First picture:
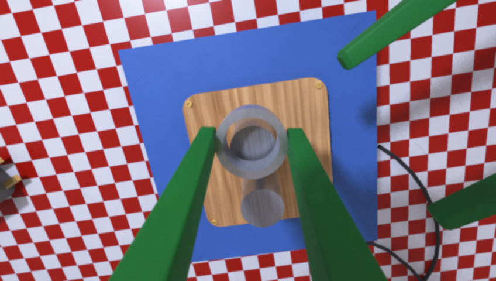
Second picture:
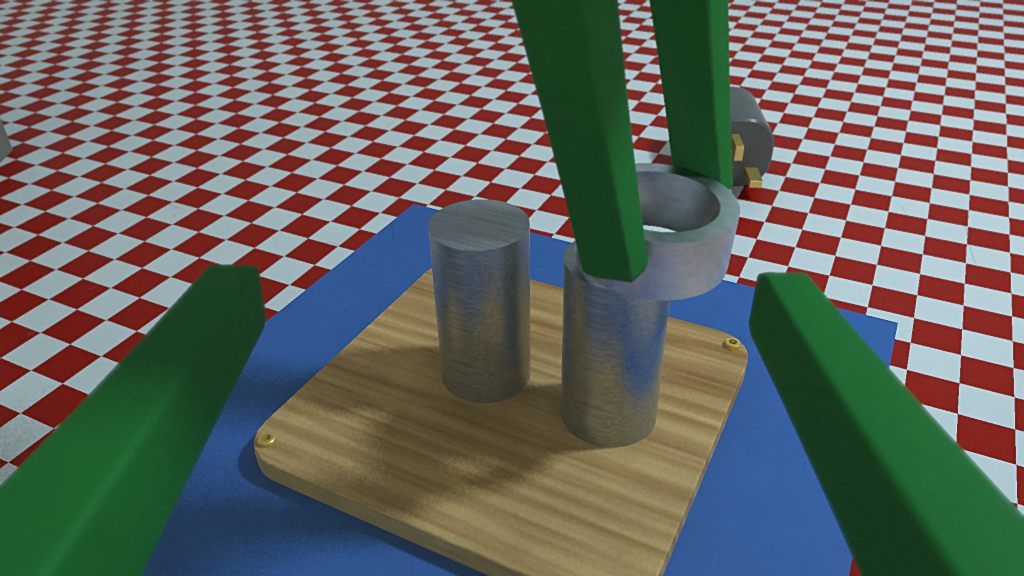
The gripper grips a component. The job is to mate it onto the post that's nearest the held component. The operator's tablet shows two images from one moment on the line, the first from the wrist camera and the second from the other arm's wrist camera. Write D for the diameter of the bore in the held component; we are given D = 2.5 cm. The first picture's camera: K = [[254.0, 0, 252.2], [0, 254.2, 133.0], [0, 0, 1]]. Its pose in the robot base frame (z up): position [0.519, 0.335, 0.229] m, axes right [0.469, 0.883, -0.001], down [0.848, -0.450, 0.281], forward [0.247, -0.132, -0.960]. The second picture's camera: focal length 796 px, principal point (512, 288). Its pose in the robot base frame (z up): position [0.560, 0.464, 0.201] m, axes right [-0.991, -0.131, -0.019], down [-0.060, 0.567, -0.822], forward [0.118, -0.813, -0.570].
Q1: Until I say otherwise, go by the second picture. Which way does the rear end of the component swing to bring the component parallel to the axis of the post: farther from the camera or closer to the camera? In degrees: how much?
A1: 1° farther

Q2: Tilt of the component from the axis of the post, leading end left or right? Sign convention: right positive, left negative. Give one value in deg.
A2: -3

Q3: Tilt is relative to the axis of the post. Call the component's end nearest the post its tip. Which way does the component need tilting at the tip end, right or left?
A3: Right

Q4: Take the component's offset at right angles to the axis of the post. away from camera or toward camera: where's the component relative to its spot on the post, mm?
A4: toward camera, 2.3 mm

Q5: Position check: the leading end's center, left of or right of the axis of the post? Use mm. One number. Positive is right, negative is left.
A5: 6.7

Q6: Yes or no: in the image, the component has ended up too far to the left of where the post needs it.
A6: No

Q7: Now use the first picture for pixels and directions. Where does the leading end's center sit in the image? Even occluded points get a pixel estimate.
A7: (251, 137)

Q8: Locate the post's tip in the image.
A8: (253, 148)

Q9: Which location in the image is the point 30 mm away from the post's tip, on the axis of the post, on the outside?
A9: (253, 174)

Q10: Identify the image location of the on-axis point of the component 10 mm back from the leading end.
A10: (251, 142)

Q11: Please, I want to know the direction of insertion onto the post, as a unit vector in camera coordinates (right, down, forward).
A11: [0.00, -0.28, 0.96]

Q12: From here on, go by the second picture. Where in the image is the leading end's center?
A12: (650, 255)

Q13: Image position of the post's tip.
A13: (618, 258)

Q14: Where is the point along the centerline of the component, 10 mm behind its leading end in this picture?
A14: (656, 215)

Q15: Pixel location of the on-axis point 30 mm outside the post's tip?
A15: (627, 131)

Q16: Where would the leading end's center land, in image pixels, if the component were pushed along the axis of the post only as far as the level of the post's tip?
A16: (649, 266)

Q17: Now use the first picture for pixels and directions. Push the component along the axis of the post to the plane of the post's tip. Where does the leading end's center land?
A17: (251, 135)
